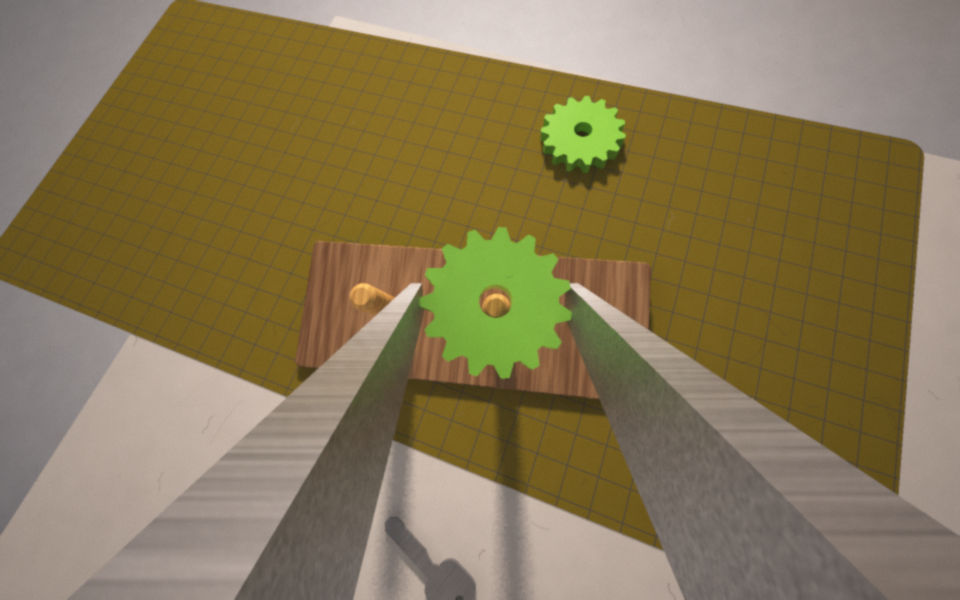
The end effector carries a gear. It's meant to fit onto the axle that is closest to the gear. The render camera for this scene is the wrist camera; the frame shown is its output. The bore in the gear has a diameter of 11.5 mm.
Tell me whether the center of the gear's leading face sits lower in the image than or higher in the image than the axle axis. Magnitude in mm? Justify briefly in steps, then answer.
Leading end at [494, 304], axle at [496, 307]
Gap along the axis ≈ 9.0 mm
Pushed straight on, it lands at [496, 307]
Its miss has a component of 0.0 px toward the top of the picture
Scale that way ≈ 2.57 px/mm
Offset = 0.0 / 2.57 = 0.0 mm
Answer: 0.0 mm
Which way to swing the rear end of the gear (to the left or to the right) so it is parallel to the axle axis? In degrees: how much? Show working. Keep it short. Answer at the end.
Leading end at [494, 304]
10 mm back along its center line: [496, 300]
If it were straight, that would be at [492, 299]
The difference has a component of 3.3 px to the right
At about 2.96 px/mm, that's 3.3 / 2.96 = 1.1 mm
Its rear end leans asin(1.1 / 10) = 6° that way, so its leading end points to the left
Answer: Left, 6°
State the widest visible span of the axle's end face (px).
19 px
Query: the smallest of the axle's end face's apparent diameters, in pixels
19 px
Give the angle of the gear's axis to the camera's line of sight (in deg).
8°
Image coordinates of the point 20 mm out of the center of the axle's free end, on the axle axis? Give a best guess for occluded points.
[492, 299]
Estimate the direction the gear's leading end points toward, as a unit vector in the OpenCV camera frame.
[0.00, 0.12, 0.99]
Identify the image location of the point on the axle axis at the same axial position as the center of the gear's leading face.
[494, 304]
